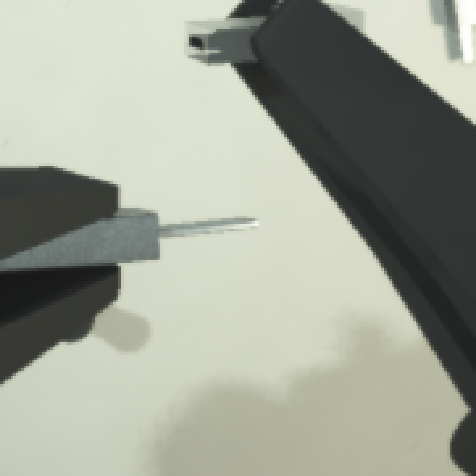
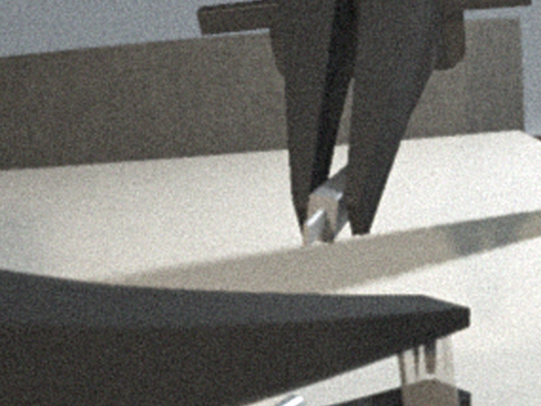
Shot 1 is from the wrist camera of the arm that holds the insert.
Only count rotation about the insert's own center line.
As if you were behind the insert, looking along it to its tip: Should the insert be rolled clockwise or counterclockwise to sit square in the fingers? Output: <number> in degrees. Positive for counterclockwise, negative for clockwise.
-14

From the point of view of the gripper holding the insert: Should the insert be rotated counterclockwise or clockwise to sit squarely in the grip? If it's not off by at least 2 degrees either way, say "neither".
Clockwise

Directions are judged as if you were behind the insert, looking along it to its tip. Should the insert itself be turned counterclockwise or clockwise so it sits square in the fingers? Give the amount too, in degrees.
14 degrees clockwise

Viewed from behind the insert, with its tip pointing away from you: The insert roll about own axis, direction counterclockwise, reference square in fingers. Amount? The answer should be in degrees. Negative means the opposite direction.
14
